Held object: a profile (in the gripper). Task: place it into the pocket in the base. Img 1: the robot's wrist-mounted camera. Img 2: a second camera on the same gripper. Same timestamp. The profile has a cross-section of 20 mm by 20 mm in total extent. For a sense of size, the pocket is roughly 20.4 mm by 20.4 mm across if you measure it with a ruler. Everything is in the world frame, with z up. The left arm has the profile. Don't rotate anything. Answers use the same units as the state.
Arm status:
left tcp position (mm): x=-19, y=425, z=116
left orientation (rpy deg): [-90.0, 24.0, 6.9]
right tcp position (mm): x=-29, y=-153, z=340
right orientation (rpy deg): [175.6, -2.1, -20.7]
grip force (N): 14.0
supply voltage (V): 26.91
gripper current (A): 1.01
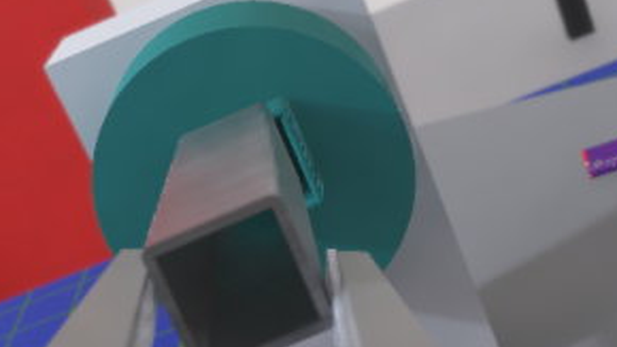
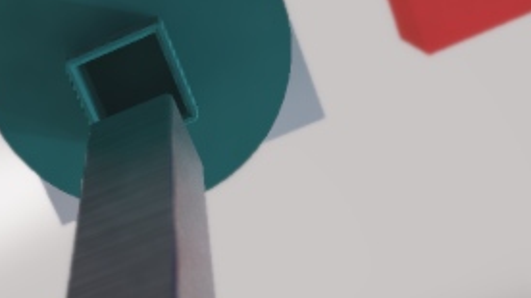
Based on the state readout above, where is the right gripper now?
x=-29, y=-153, z=340
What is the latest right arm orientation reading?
[175.6, -2.1, -20.7]
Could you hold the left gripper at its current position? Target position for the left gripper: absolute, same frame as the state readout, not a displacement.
x=-19, y=425, z=116
